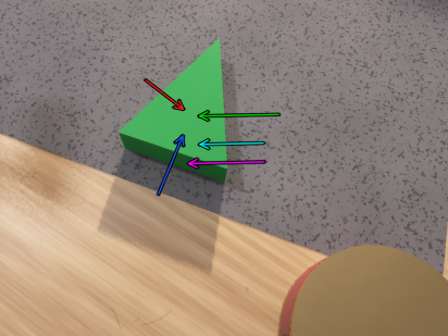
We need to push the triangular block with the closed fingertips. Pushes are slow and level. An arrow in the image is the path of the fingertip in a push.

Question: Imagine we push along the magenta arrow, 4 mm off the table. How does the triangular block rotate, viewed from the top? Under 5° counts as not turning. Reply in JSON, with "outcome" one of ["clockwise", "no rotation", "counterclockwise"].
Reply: {"outcome": "clockwise"}
